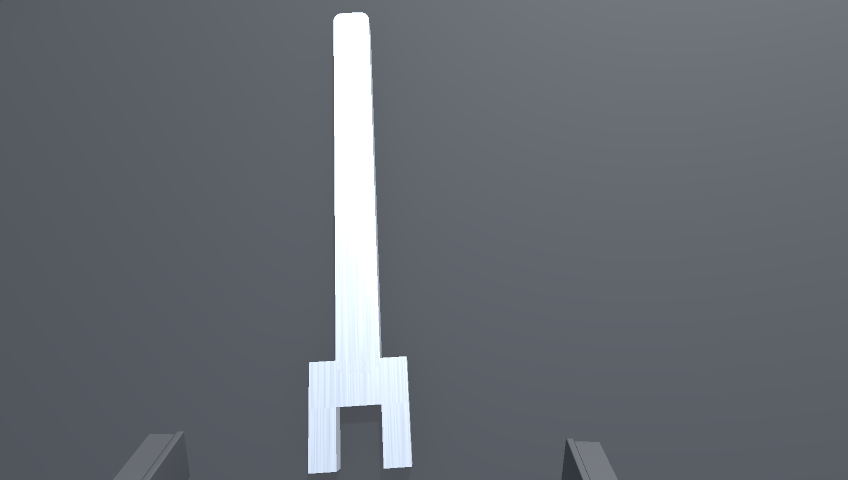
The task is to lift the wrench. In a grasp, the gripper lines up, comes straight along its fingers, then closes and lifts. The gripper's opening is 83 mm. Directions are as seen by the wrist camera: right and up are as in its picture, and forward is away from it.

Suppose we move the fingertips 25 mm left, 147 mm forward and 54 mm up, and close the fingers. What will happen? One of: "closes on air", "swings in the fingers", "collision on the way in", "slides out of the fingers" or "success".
success
